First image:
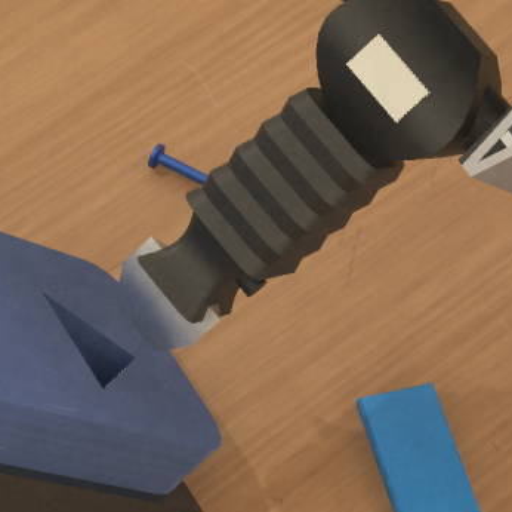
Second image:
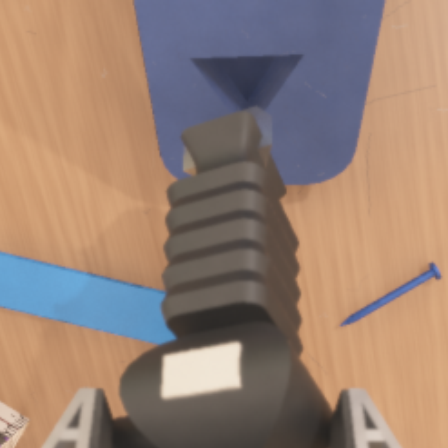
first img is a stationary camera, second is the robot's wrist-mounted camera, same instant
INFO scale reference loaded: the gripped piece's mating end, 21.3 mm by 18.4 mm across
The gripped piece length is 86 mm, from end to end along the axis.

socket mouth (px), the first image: (93, 346)
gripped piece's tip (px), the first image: (141, 325)
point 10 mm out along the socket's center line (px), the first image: (127, 313)
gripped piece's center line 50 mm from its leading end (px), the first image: (323, 158)
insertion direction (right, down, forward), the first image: [-0.68, 0.65, 0.34]
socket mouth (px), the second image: (247, 85)
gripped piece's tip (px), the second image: (236, 125)
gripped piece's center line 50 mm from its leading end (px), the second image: (236, 307)
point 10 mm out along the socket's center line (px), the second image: (247, 116)
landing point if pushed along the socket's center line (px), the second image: (236, 95)
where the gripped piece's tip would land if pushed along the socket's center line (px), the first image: (107, 358)

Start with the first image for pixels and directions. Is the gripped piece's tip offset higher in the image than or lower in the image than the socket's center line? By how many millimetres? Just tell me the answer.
lower, 3.7 mm

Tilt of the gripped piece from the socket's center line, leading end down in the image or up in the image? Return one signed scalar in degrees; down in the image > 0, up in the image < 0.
-1

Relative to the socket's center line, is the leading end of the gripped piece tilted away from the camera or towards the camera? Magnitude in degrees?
towards, 1 deg

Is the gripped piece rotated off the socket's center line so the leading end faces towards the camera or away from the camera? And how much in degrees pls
towards, 1 deg

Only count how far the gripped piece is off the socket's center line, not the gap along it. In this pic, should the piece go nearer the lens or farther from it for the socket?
Nearer

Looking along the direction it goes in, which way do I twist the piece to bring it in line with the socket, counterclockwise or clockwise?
Twist it 20° clockwise.

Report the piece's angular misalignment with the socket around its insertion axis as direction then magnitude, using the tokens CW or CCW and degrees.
CCW 20

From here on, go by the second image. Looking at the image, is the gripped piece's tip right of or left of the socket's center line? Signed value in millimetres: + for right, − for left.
-2.6

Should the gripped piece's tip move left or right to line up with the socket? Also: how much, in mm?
right, 2.6 mm
